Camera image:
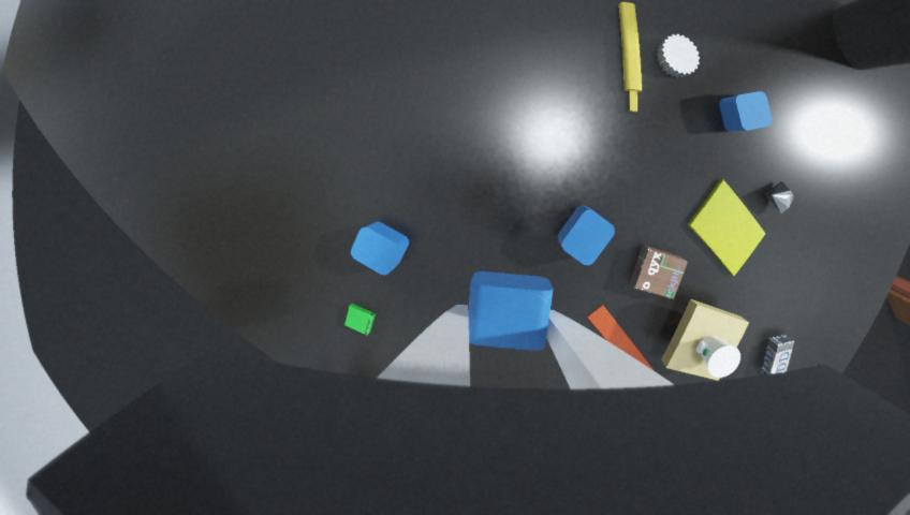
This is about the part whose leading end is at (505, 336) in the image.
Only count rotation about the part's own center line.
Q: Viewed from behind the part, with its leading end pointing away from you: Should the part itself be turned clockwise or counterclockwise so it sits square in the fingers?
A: Counterclockwise
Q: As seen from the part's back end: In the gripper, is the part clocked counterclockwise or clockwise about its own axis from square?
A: Clockwise
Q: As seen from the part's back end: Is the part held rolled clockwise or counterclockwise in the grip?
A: Clockwise
